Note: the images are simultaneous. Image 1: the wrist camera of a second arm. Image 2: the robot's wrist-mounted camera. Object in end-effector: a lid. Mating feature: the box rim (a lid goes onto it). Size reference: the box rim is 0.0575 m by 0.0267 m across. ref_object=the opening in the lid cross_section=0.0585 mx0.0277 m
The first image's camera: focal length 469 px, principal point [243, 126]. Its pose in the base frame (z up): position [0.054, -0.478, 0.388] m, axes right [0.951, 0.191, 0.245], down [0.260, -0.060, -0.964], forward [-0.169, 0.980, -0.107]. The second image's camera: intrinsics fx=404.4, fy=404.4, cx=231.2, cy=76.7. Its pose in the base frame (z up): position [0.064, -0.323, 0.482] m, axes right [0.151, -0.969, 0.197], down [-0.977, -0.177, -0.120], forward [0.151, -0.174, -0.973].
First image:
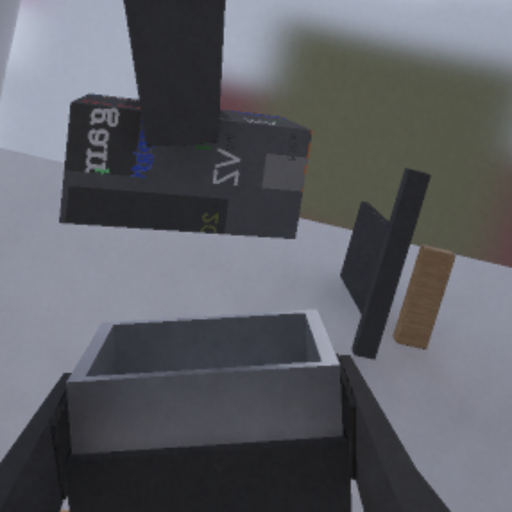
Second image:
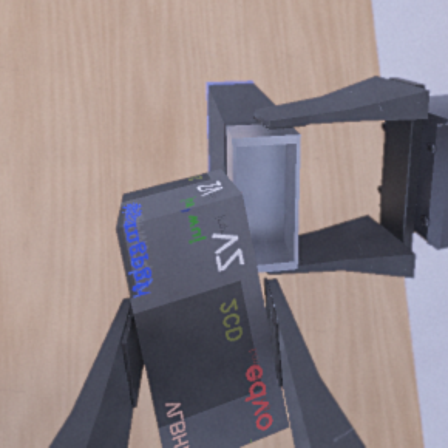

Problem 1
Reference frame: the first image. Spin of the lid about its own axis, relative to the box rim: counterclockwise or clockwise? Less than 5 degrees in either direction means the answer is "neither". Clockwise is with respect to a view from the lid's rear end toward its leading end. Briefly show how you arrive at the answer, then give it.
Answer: Across its leading end, its midline runs from [70, 204] to [280, 220]
Matched to the box rim, that would run from [74, 199] to [283, 226]
So it's rolled about 9° counterclockwise
Answer: counterclockwise

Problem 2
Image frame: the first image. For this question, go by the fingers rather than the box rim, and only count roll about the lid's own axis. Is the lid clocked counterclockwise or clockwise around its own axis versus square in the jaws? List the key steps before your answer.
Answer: Across its leading end, its midline runs from [70, 204] to [280, 220]
Square in the fingers, that would run from [72, 201] to [282, 223]
So it's rolled about 5° counterclockwise
Answer: counterclockwise

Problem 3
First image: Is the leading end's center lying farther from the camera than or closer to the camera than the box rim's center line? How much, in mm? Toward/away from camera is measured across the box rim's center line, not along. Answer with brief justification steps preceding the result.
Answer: The first image: leading end at [180, 213], box rim at [207, 341]
The second image: leading end at [192, 274], box rim at [266, 206]
Let g be the gap along the axis, d the offset away from the first image's camera, and s the offset to the right in the first image
s ≈ -5.1 mm
In the first image it looks 35.8 mm out along the axis: 0.89 g + 0.46 d + 0.01 s = 35.8
In the second image it looks -31.1 mm across the axis (right is positive): -0.96 d + 0.29 s = -31.1
Solving: g = 24.3 mm, d = 30.9 mm
Answer: 30.9 mm farther

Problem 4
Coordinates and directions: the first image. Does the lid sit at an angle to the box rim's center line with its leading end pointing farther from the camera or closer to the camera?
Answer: farther

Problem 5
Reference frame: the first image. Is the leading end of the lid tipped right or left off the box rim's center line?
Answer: left

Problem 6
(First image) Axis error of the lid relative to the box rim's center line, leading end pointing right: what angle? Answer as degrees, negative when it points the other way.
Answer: -10

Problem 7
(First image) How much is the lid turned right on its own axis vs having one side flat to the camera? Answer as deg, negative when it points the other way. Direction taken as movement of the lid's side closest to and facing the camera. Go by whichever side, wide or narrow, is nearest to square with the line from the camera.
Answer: 5

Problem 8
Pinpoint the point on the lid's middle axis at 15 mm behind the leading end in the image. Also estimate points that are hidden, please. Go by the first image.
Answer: [186, 164]

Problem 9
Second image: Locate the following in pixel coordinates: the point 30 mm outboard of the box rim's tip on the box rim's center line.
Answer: [287, 252]

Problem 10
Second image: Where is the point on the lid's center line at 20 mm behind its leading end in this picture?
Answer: [200, 307]

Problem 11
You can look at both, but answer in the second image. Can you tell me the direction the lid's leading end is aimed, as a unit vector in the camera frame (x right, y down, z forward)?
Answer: [-0.20, 0.01, 0.98]

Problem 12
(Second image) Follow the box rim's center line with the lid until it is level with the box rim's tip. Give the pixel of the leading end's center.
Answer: [189, 232]

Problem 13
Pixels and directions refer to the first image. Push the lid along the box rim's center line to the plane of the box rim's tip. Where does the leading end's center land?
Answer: [184, 292]
